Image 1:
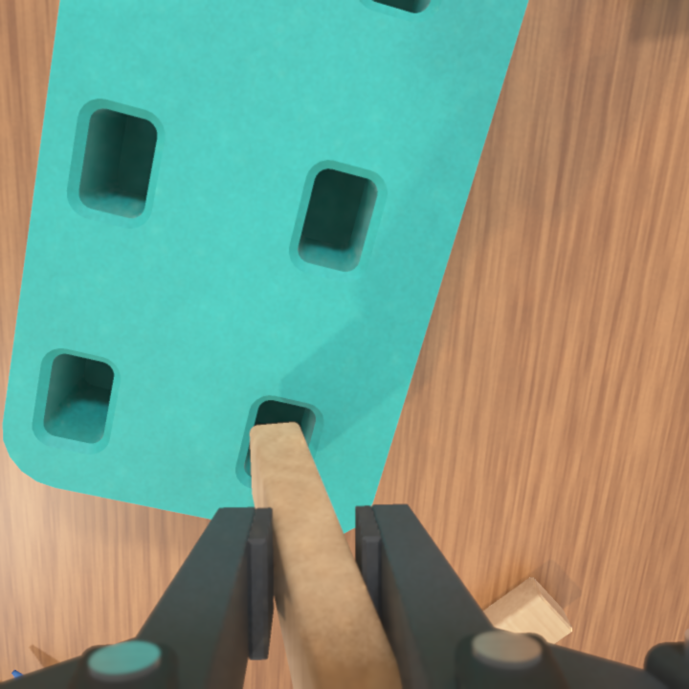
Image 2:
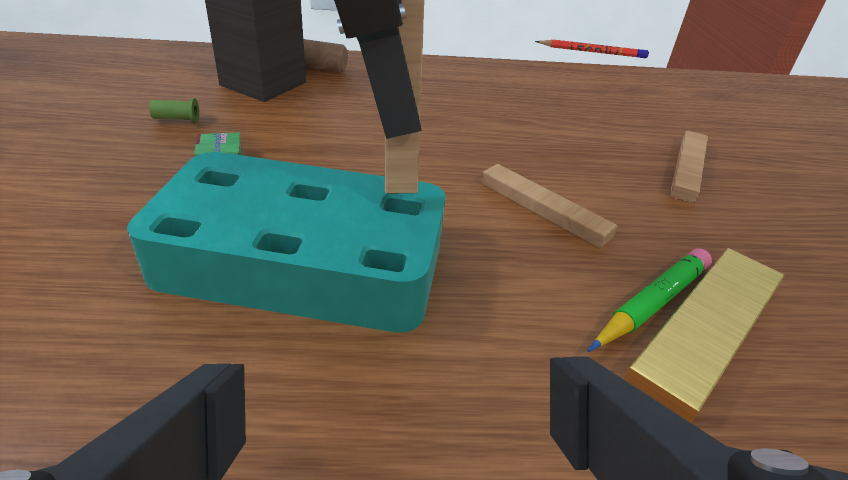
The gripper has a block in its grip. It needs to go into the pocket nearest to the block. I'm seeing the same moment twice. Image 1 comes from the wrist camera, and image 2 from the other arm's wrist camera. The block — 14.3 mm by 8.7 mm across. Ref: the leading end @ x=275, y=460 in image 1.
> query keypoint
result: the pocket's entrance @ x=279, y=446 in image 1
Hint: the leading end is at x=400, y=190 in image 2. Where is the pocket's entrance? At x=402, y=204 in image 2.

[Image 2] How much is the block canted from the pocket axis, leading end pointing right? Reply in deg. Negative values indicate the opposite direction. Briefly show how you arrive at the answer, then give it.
Leading end at x=400, y=190
50 mm back along its center line: x=403, y=73
If it were straight, that would be at x=406, y=80
The difference has a component of 4.2 px left
At about 2.59 px/mm, that's 4.2 / 2.59 = 1.6 mm
Its tail end leans asin(1.6 / 50) = 2° that way, so its leading end points right
Final answer: 2
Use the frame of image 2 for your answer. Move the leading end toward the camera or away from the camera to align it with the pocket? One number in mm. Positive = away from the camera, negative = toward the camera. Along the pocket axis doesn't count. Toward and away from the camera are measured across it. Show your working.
Image 2: leading end at x=400, y=190, pocket at x=402, y=204
Image 1: leading end at x=275, y=460, pocket at x=279, y=446
Let g be the gap along the axis, d the offset away from image 2's camera, and s the offset to the right in image 2
s ≈ -1.2 mm
In image 2 it looks 6.1 mm out along the axis: 0.82 g + 0.58 d = 6.1
In image 1 it looks -0.5 mm across the axis (right is positive): 1.0 d = -0.5
Solving: g = 7.8 mm, d = -0.5 mm
Final answer: 0.5
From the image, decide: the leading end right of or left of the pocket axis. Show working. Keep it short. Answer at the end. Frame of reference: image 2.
Leading end at x=400, y=190, pocket at x=402, y=204
Gap along the axis ≈ 7.8 mm
Pushed straight in, it lands at x=400, y=204
Its miss has a component of 2.6 px left
Scale that way ≈ 2.24 px/mm
Offset = 2.6 / 2.24 = 1.2 mm
Final answer: Left
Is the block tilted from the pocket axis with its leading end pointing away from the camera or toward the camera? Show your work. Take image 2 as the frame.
Leading end at x=400, y=190
50 mm back along its center line: x=403, y=73
If it were straight, that would be at x=406, y=80
The difference has a component of 8.7 px away from the camera
At about 1.03 px/mm, that's 8.7 / 1.03 = 8.4 mm
Its tail end leans asin(8.4 / 50) = 10° that way, so its leading end points toward the camera
Final answer: Toward
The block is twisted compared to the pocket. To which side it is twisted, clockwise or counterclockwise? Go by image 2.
Counterclockwise
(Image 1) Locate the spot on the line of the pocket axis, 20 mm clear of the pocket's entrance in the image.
x=274, y=501
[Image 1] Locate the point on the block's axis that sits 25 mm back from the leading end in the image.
x=298, y=535
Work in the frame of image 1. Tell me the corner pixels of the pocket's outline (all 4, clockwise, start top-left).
x=260, y=400, x=318, y=413, x=297, y=491, x=240, y=479
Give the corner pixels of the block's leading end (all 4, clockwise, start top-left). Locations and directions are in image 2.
x=385, y=186, x=415, y=186, x=416, y=193, x=386, y=193
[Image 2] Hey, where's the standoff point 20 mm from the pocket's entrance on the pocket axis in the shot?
x=404, y=165
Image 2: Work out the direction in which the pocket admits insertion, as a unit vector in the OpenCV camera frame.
[-0.07, 0.78, 0.62]
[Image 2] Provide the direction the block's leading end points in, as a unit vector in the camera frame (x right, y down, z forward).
[-0.04, 0.87, 0.48]
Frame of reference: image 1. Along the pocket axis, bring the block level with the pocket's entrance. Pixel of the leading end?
x=277, y=440
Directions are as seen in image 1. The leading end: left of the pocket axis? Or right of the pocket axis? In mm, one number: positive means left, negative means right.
0.5
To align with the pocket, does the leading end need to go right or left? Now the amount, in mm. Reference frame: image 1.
0.5 mm right
